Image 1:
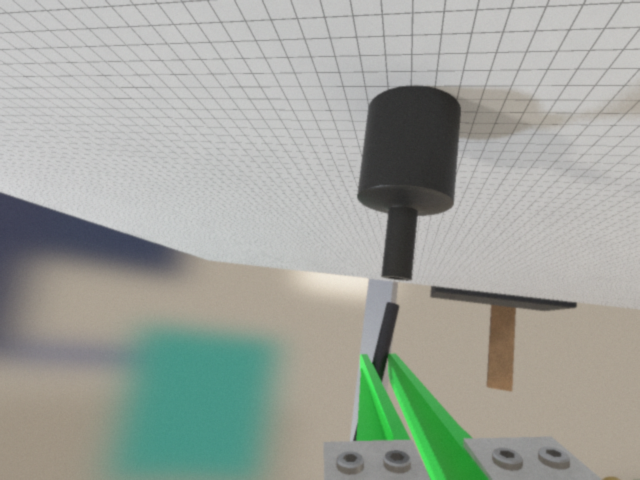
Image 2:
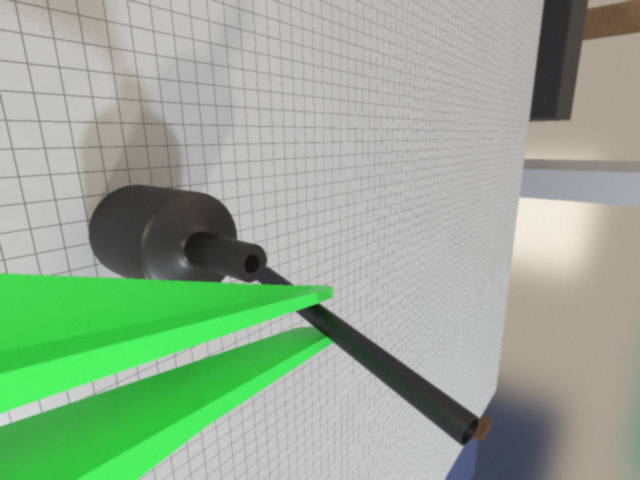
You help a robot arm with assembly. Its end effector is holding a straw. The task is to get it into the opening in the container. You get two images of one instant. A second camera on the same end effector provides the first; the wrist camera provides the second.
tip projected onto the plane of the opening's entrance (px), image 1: (395, 276)
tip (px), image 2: (264, 275)
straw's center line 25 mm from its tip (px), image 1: (379, 363)
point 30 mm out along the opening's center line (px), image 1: (389, 348)
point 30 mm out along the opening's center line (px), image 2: (320, 283)
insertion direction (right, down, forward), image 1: [0.14, -0.97, 0.18]

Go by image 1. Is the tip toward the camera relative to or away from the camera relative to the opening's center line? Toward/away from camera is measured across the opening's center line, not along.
toward

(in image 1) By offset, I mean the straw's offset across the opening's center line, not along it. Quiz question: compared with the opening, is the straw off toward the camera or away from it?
Toward it
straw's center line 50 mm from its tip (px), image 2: (379, 362)
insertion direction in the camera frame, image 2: [-0.78, -0.16, 0.61]
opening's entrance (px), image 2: (252, 263)
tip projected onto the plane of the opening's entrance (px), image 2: (240, 267)
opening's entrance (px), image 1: (396, 278)
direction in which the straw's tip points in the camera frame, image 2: [-0.61, -0.31, 0.73]

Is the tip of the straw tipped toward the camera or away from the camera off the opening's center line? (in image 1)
away
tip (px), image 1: (393, 304)

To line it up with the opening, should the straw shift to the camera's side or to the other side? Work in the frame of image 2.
the other side
